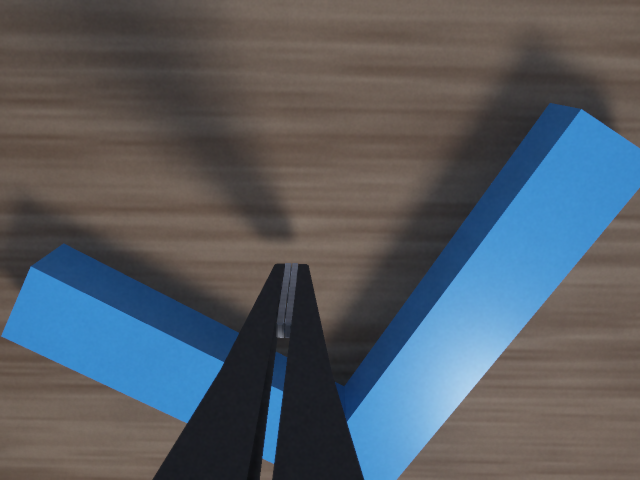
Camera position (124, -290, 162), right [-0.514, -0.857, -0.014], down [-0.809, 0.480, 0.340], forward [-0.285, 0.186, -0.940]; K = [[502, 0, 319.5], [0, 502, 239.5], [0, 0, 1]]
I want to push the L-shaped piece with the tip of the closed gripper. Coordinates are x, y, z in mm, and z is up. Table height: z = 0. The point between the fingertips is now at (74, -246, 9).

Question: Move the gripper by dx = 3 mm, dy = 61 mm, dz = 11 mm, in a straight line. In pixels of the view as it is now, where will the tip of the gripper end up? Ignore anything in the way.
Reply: (127, 361)

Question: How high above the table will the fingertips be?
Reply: 21 mm

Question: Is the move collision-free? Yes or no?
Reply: No
